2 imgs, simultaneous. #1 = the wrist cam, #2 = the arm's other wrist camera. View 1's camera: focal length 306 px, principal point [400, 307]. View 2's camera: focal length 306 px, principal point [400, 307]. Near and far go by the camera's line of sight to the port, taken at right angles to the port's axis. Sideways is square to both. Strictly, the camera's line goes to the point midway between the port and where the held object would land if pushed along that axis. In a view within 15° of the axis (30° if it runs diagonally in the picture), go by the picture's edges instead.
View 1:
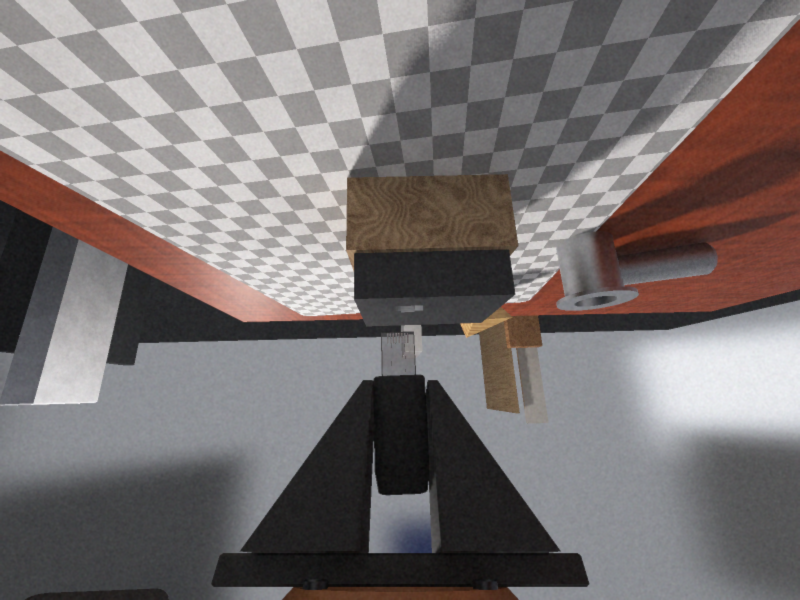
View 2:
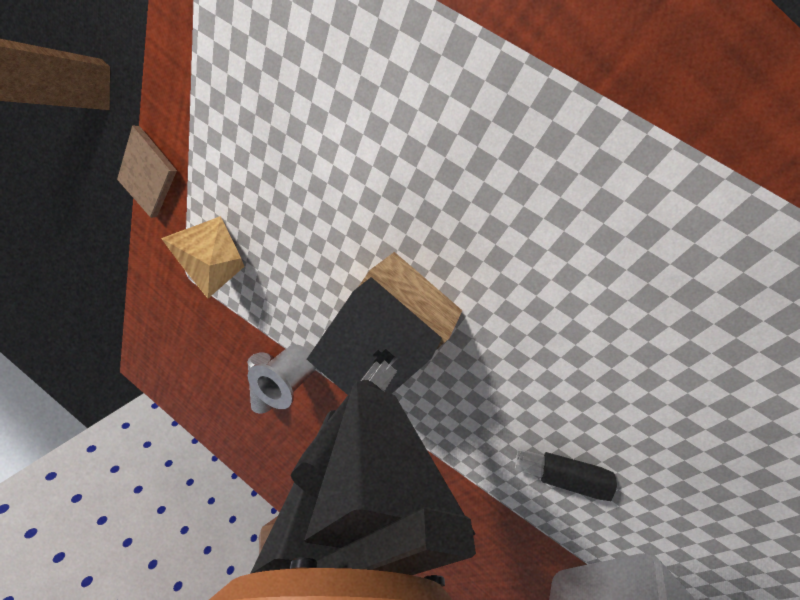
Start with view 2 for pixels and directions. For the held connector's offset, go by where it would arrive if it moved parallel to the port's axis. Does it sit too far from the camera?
No.

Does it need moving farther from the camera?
Yes.

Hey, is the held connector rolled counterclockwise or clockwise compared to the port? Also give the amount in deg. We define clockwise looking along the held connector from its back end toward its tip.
1° counterclockwise

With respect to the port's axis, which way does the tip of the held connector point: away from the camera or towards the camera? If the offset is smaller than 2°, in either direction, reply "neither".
neither

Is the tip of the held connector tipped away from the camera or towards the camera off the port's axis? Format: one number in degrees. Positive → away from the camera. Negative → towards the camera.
0
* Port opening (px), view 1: [408, 308]
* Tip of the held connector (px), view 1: [397, 333]
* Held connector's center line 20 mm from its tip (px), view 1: [399, 391]
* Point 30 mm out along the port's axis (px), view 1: [411, 391]
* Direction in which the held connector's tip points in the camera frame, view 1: [-0.04, -0.96, 0.27]
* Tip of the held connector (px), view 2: [384, 372]
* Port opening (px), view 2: [384, 360]
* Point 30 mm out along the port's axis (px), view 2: [351, 407]
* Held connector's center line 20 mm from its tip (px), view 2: [361, 406]
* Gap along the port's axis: 9.9 mm
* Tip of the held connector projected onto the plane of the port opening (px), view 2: [393, 358]
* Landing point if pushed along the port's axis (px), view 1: [396, 307]
